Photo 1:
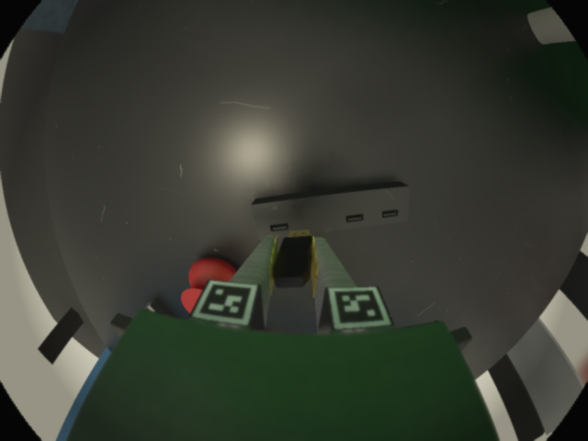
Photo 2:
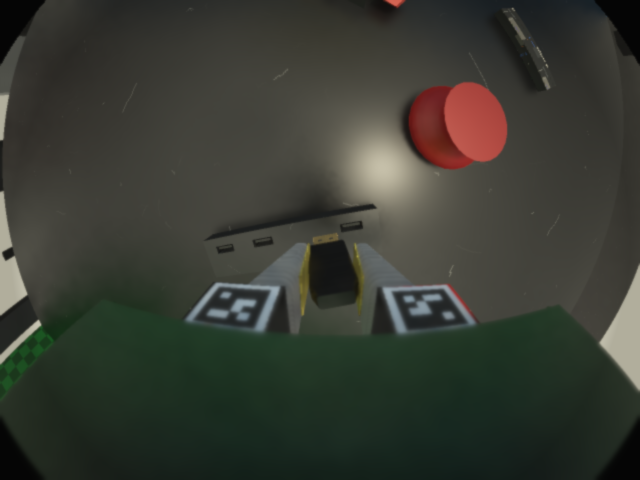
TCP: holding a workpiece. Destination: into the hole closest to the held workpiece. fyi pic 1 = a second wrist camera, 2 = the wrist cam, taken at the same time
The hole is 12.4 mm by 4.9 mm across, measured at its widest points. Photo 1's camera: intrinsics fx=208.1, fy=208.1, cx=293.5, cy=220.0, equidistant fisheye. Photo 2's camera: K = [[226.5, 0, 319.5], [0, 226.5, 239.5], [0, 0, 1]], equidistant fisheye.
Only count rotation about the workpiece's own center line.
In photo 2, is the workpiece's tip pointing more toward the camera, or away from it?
Away

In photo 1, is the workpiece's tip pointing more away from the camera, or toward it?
Away
